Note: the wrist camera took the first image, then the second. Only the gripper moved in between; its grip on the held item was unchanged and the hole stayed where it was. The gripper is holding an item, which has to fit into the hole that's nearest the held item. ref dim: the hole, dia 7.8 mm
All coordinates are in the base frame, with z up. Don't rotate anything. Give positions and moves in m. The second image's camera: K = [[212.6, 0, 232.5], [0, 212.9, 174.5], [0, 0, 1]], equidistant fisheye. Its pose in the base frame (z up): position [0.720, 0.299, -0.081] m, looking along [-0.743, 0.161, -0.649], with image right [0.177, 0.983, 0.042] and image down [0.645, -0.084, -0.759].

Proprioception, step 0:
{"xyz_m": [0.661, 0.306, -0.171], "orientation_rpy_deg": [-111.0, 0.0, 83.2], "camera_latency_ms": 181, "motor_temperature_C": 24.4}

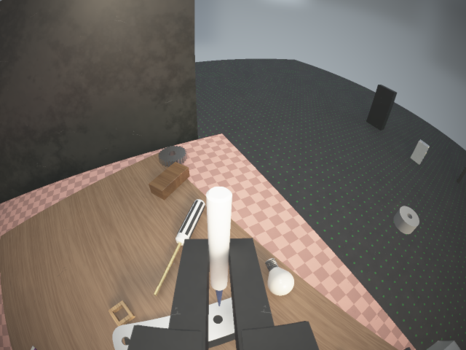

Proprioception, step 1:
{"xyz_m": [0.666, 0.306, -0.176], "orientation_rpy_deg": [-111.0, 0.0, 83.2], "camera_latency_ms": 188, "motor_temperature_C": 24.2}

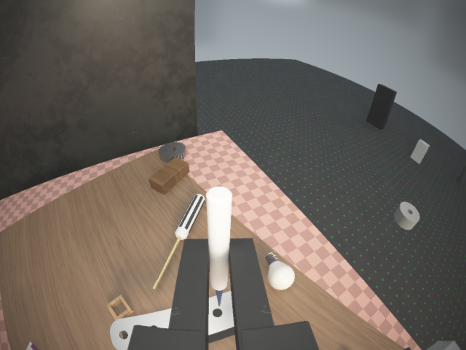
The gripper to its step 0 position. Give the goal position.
[0.661, 0.306, -0.171]

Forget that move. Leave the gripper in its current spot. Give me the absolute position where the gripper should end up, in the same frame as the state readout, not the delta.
[0.666, 0.306, -0.176]
